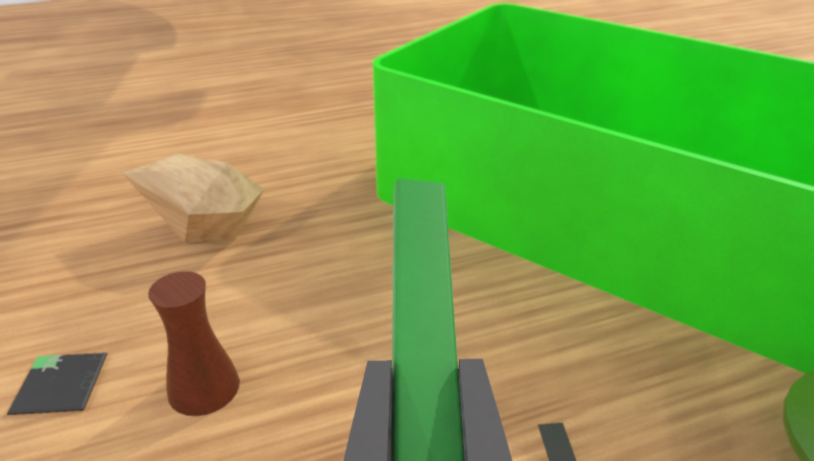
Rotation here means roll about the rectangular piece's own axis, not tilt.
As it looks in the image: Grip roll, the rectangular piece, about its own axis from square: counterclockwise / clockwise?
Clockwise
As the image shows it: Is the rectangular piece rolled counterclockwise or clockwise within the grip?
Clockwise
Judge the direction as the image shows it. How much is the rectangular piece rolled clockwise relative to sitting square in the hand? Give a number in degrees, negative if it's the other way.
11
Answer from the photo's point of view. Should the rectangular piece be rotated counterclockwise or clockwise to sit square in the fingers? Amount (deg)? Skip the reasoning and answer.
11° counterclockwise
